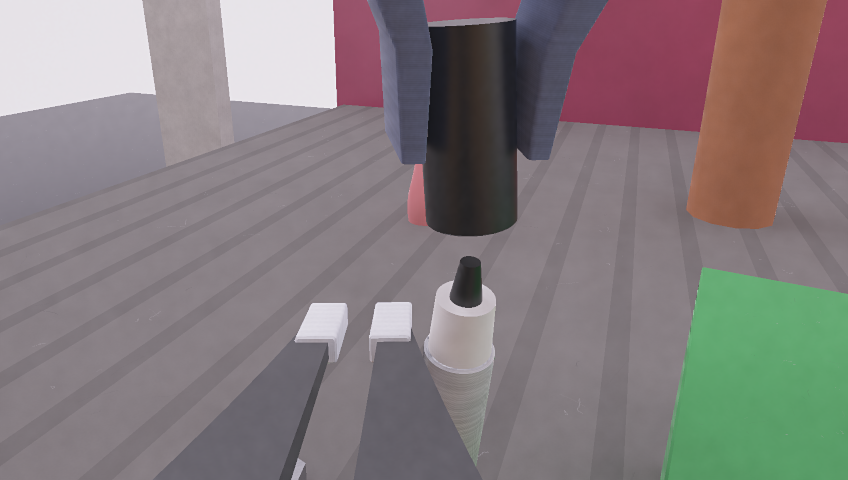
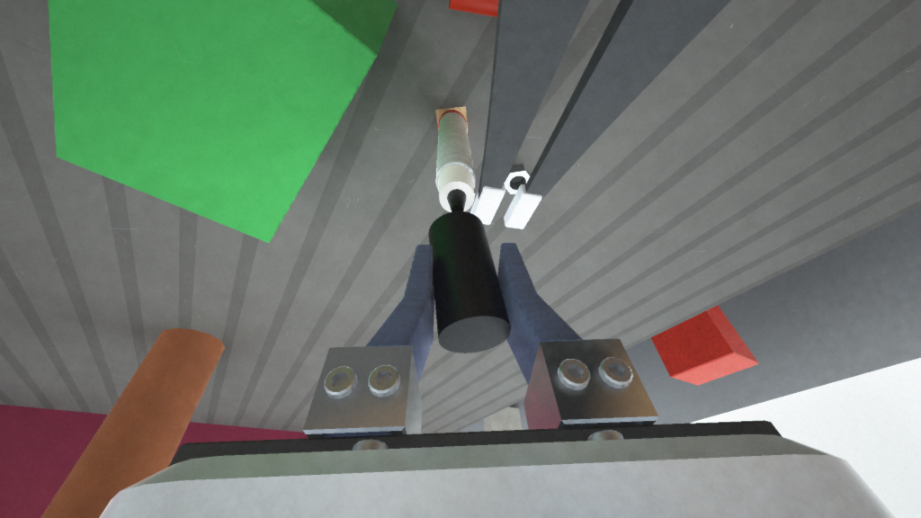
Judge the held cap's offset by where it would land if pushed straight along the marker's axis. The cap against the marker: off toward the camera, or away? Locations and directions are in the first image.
away
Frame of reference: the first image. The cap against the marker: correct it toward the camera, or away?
toward the camera
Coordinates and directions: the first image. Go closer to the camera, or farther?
Closer.
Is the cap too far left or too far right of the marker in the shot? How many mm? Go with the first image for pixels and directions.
Left, 1.0 mm
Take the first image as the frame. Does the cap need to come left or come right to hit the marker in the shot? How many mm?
Right, 1.0 mm
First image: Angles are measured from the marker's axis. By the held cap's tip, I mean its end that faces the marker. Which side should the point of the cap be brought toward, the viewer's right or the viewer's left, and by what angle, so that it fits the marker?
The viewer's left, 9°
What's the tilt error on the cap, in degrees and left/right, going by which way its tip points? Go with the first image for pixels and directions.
9° right
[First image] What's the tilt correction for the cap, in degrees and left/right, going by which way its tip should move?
9° left
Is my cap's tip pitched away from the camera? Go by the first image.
No.
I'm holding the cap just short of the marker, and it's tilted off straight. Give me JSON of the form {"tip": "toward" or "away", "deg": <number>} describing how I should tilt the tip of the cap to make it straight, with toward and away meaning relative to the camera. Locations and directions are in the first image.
{"tip": "away", "deg": 8}
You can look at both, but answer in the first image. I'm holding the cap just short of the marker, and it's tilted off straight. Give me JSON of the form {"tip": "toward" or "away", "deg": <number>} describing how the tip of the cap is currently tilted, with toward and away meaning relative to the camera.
{"tip": "toward", "deg": 8}
